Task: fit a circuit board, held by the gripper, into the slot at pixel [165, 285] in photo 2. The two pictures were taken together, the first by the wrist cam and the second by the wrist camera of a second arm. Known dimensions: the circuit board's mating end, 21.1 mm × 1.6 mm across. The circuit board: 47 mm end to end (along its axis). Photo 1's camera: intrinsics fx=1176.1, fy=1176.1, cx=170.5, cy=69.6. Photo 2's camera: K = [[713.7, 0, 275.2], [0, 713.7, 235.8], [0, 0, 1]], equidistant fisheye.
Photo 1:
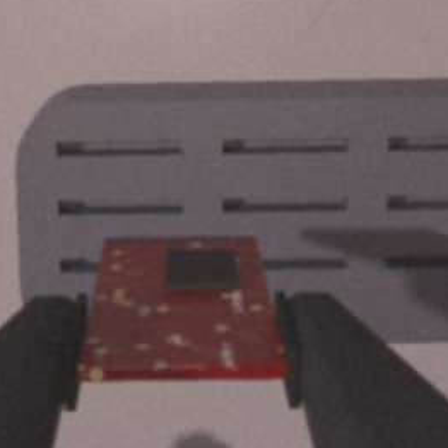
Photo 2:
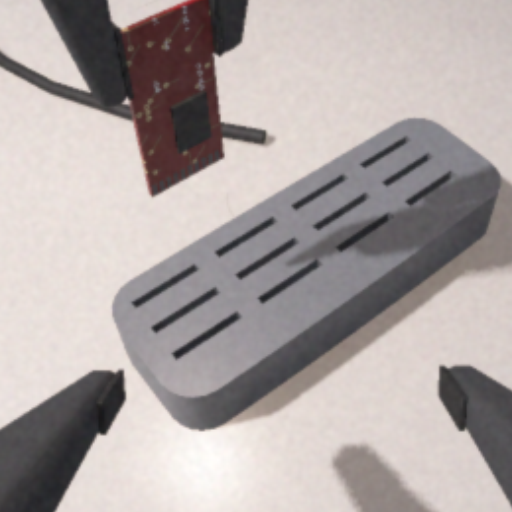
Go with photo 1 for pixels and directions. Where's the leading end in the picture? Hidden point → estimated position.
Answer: [180, 241]
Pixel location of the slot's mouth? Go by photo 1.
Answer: [119, 148]
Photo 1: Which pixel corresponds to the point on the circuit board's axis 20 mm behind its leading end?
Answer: [180, 287]
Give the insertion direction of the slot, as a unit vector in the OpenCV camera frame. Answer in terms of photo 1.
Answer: [0.00, -0.14, 0.99]
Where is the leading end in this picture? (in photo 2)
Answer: [187, 176]
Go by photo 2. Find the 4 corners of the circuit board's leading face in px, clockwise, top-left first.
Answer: [149, 194], [220, 155], [224, 158], [152, 198]
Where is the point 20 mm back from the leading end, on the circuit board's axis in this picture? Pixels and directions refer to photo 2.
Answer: [177, 114]
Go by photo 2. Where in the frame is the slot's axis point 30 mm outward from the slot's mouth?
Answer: [149, 217]
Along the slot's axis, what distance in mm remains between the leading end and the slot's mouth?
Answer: 42 mm
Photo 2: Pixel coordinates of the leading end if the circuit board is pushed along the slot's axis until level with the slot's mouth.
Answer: [204, 277]
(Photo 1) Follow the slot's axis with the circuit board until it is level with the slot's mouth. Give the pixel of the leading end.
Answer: [179, 173]
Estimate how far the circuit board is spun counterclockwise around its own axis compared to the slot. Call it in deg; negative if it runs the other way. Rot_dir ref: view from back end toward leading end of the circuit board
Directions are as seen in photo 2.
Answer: 0
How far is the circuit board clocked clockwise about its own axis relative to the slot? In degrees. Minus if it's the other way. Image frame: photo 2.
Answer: 0
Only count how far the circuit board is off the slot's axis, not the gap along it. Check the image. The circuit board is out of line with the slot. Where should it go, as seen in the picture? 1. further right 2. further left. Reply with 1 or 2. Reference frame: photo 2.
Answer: 2
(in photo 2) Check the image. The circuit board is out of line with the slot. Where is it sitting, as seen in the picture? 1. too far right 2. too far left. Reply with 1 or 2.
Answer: 1
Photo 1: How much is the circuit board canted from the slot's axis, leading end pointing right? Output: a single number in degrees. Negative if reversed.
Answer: 0
